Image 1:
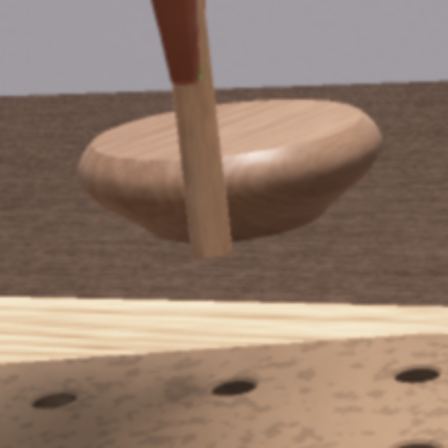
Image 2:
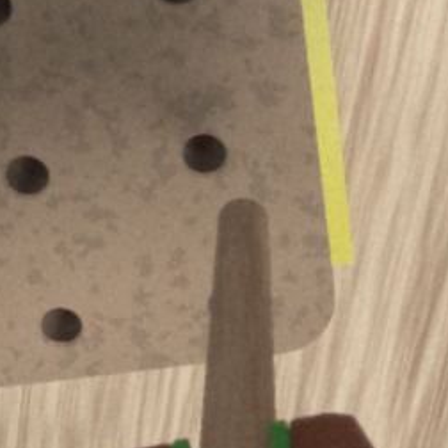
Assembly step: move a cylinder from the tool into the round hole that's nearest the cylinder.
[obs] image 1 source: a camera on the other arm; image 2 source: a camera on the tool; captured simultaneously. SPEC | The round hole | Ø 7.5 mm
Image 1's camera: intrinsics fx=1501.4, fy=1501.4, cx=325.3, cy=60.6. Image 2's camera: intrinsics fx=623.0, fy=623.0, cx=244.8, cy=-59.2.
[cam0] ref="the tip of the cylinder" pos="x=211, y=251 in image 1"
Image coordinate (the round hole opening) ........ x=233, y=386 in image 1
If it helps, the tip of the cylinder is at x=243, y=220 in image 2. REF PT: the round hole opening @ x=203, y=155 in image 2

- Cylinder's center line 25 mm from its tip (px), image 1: x=195, y=108
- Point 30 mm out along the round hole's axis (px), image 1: x=213, y=212
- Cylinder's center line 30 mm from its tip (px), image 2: x=238, y=441
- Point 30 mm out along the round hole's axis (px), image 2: x=190, y=287
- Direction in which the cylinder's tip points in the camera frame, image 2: [0.01, -0.22, 0.98]
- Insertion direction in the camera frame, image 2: [-0.01, -0.21, 0.98]
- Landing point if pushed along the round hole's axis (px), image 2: x=242, y=138
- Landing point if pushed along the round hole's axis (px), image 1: x=225, y=372
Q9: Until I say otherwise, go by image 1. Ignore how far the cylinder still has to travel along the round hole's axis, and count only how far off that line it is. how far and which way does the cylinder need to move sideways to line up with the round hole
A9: 1 mm right
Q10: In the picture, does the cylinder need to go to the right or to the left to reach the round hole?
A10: It needs to go to the right.
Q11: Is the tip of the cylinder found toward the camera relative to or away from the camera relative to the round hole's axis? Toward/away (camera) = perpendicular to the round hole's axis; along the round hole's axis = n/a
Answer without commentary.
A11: Away
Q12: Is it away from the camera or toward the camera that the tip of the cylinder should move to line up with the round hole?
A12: Toward
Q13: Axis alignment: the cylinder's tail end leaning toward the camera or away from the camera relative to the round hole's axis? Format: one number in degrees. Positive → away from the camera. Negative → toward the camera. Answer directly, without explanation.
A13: -1
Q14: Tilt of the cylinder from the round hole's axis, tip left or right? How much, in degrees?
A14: 0 deg
